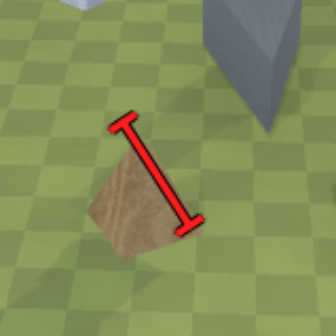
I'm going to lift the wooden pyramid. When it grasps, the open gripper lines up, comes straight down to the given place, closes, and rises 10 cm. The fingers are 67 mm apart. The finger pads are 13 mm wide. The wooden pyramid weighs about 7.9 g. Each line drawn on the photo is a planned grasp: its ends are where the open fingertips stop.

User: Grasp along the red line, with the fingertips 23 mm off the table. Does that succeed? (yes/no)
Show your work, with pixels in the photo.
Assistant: Open fingertips: (123, 122) and (189, 225)
Way in: clear.
The fingers overlap it by 9 mm from their tips.
Width at the pads: 13 mm
Once gripped, the pads press on it about 25° from head-on.
Weight: about 7.9 g
Center of mass: (143, 200), 2 mm horizontally from the middle of where it's gripped
The pads can hold that.
Answer: yes
